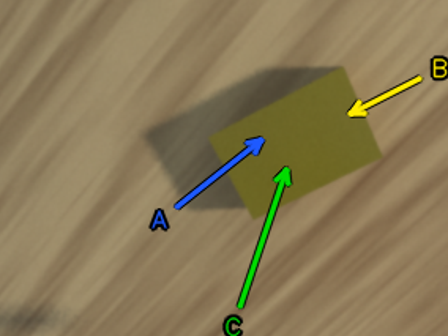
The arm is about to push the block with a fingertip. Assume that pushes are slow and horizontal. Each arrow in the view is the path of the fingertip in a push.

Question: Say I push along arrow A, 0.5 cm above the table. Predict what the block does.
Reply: It slides, and turns clockwise by about 10° (seen from above).
